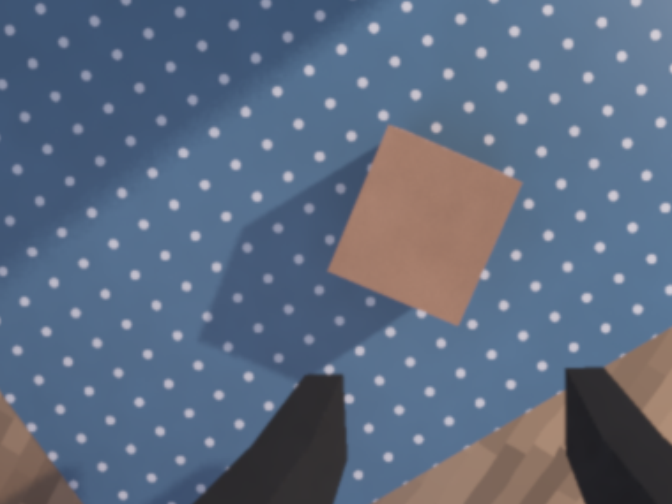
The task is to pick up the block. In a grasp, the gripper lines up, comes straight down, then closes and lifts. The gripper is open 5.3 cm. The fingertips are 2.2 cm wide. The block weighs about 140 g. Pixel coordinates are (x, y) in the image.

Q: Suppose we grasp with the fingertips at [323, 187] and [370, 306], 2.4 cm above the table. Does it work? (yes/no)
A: no
